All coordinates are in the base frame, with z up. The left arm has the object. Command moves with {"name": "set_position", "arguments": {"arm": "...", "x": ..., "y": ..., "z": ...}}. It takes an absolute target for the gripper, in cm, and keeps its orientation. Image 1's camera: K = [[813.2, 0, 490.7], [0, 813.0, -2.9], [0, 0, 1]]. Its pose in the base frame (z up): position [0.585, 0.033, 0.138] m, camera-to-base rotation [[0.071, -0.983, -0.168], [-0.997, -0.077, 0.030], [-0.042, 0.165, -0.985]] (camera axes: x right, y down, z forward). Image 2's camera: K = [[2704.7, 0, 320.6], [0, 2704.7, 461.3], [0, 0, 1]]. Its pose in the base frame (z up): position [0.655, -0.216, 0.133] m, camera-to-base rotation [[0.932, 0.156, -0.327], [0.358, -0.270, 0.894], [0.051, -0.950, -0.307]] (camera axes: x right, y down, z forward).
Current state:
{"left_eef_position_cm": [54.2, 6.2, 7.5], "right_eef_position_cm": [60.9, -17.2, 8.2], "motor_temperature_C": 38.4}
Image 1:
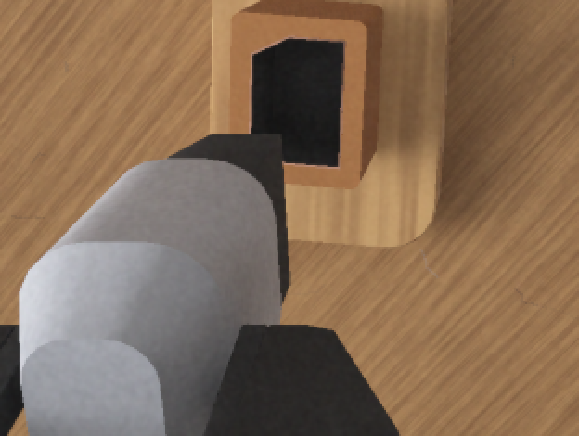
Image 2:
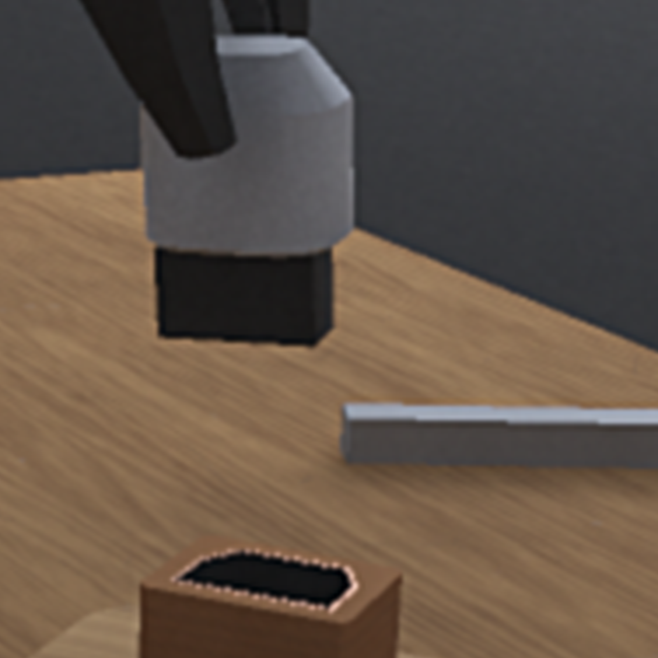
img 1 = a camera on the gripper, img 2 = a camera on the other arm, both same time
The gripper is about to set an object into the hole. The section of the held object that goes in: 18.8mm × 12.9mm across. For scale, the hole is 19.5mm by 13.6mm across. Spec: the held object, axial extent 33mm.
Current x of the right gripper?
60.9
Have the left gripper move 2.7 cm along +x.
{"name": "set_position", "arguments": {"arm": "left", "x": 56.9, "y": 6.2, "z": 7.5}}
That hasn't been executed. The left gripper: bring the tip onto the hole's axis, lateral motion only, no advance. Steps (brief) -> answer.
Now at [54.2, 6.2, 7.5]
Move by [0.4, 0.1, 0.0]
x: 54.2 + 0.4 = 54.6
y: 6.2 + 0.1 = 6.3
z: 7.5 + 0.0 = 7.5
Answer: {"name": "set_position", "arguments": {"arm": "left", "x": 54.6, "y": 6.3, "z": 7.5}}
